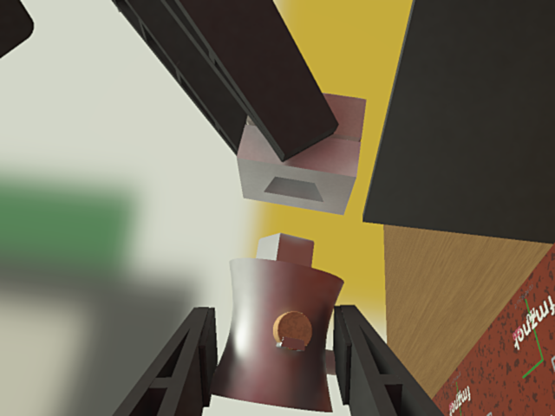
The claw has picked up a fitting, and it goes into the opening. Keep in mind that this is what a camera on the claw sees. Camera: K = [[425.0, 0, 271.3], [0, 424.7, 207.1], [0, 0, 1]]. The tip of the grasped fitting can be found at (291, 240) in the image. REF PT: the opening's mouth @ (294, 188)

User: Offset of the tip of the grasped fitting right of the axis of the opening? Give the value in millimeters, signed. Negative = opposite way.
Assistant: +1.9

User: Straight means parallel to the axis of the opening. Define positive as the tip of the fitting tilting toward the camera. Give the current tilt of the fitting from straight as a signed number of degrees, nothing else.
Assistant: 3.3

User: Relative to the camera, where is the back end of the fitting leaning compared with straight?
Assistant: Away from the camera

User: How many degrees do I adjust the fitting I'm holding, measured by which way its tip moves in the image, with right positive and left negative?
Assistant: 2.7°

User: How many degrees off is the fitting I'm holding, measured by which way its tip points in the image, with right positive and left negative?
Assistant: -2.7°

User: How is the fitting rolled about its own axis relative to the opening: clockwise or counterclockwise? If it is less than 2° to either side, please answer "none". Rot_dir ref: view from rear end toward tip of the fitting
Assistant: Clockwise

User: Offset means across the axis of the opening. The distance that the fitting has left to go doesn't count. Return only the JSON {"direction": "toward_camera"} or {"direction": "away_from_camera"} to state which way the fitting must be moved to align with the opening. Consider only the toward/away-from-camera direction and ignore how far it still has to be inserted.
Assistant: {"direction": "toward_camera"}
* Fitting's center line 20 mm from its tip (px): (280, 318)
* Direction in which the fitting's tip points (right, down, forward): [0.15, -0.92, 0.36]
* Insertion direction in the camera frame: [0.19, -0.89, 0.41]
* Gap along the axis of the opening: 11.2 mm
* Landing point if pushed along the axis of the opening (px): (298, 202)
